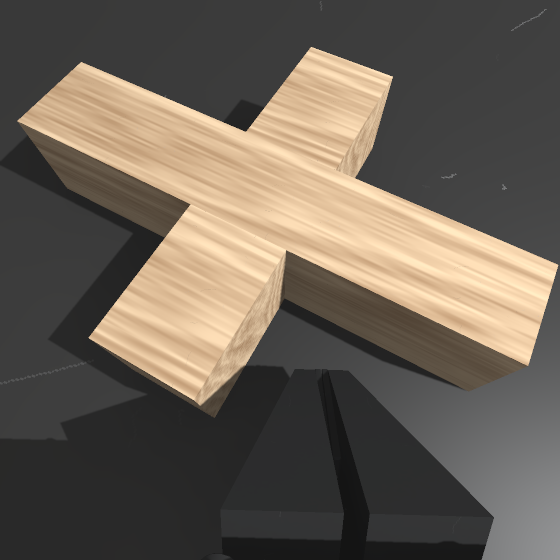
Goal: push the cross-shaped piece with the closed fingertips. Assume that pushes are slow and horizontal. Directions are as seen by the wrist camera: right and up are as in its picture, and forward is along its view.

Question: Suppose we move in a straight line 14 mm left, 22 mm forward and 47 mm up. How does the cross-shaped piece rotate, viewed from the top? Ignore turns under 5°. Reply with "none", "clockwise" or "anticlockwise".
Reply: none

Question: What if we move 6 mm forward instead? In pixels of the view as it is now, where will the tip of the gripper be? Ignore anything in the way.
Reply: [317, 390]

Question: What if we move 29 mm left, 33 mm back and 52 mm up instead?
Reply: [176, 160]

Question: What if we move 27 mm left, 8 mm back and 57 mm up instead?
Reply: [209, 170]
